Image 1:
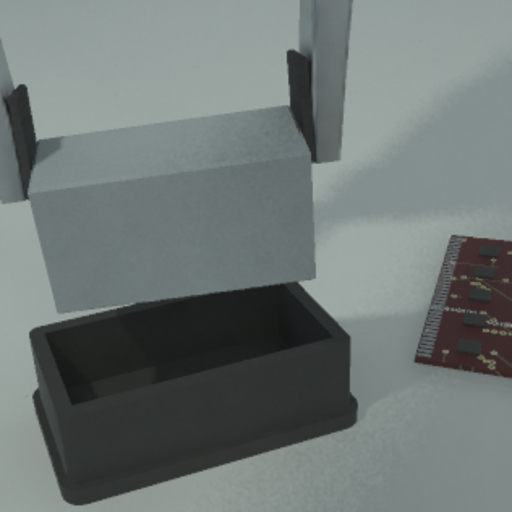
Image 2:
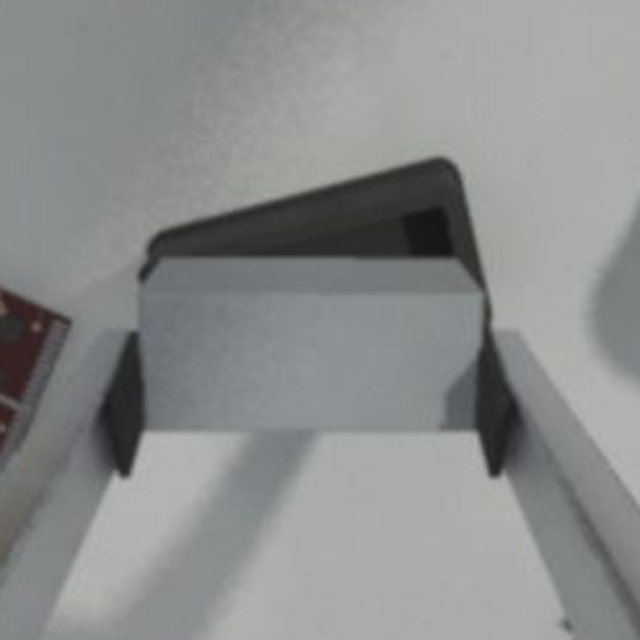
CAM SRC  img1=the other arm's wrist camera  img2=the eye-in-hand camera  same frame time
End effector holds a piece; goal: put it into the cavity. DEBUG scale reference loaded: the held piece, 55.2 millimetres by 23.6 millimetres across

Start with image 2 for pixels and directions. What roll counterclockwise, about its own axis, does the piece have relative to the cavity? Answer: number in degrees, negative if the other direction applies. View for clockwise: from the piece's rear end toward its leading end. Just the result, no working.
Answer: -16

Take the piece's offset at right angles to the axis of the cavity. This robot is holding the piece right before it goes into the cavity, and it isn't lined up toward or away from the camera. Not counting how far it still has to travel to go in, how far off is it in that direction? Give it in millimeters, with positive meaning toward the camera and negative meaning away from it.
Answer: +5.9 mm

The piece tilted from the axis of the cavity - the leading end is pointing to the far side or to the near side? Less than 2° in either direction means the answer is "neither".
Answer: Far side

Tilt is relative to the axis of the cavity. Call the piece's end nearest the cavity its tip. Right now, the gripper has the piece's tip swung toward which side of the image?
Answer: Left

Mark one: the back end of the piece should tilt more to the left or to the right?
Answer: left
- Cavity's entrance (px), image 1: (185, 335)
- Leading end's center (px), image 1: (183, 268)
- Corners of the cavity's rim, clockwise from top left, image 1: (44, 333), (277, 277), (333, 337), (71, 405)
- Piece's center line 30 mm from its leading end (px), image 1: (165, 146)
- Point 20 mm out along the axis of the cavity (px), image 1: (179, 262)
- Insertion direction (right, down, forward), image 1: [0.08, 0.88, 0.48]
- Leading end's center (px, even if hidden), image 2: (309, 318)
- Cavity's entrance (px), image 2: (317, 310)
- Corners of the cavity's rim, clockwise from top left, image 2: (155, 279), (444, 204), (477, 342), (200, 408)
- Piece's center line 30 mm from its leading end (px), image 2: (310, 364)
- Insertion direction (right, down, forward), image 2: [0.04, -0.34, 0.94]
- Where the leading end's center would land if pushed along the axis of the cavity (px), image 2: (314, 284)
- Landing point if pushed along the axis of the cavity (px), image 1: (189, 348)

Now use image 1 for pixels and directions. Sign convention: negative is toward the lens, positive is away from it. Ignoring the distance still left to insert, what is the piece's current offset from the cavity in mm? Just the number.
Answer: -6.0

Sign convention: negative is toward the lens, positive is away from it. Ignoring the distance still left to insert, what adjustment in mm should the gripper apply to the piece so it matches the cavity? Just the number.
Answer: 6.0

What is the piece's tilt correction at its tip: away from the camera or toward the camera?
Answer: The tip needs 5° toward the camera.
